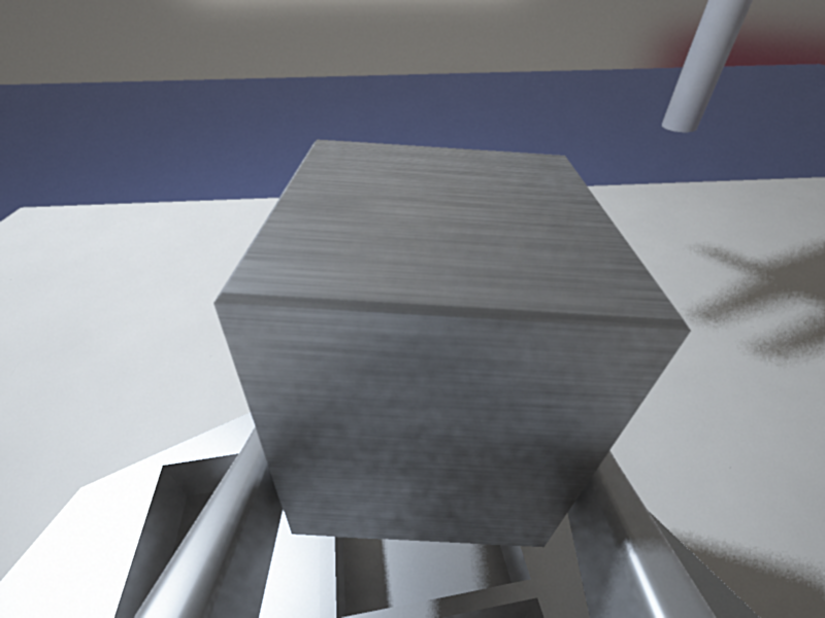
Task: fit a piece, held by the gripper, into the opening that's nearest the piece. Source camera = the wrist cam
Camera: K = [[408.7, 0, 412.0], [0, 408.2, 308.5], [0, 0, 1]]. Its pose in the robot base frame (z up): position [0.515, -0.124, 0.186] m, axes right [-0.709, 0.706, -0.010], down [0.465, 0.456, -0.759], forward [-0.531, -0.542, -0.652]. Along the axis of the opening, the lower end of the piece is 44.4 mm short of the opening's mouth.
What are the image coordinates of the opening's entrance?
(418, 499)
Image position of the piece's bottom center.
(419, 432)
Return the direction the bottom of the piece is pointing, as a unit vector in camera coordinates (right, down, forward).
[-0.05, 0.76, 0.65]
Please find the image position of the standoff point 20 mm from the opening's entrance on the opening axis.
(419, 472)
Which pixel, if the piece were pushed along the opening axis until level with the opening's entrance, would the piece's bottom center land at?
(419, 502)
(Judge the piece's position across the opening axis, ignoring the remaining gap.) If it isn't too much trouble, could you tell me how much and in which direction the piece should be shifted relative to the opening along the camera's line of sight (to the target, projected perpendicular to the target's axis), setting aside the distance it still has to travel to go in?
1 mm away from the camera
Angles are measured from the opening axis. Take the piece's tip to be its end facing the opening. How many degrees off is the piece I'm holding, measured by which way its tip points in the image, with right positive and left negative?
-4°
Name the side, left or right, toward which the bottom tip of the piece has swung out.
left
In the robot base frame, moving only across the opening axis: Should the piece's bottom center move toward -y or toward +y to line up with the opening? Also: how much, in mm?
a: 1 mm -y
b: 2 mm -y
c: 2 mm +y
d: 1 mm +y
a
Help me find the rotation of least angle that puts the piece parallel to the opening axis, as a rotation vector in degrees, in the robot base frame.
[2, 3, 0]
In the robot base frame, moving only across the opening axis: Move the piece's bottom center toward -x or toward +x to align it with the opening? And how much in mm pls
-x, 1 mm
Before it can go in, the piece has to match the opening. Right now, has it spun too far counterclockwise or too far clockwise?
clockwise
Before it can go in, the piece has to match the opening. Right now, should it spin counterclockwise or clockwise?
counterclockwise
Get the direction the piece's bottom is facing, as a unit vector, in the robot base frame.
[0.05, -0.04, -1.00]
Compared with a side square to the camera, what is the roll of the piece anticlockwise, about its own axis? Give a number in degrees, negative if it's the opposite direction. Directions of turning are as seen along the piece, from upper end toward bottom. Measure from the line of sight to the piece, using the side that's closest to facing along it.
5
